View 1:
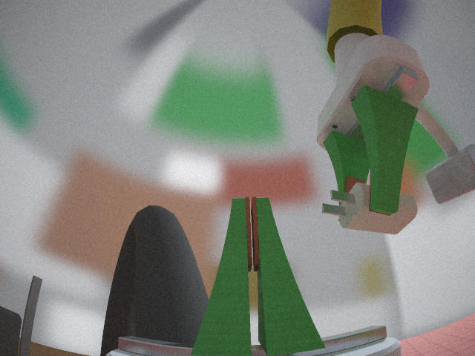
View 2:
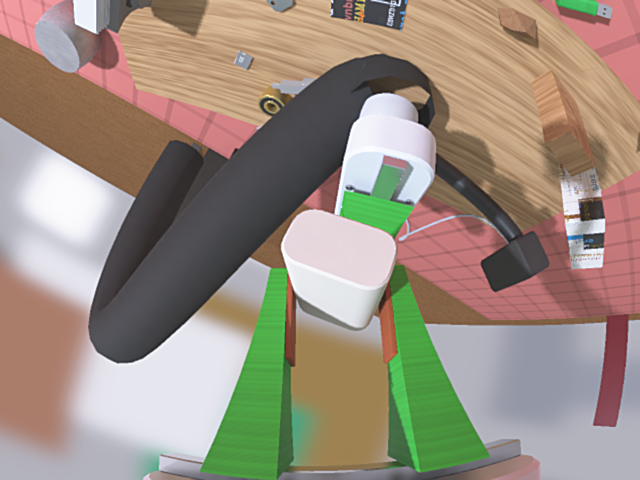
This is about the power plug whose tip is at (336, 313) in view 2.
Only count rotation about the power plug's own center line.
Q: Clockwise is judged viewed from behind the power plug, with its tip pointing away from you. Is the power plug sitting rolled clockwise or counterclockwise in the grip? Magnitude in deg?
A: Clockwise, 24°
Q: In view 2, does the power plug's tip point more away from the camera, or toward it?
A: Away
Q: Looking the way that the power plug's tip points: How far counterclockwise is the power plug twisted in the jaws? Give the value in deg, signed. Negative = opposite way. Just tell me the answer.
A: -24
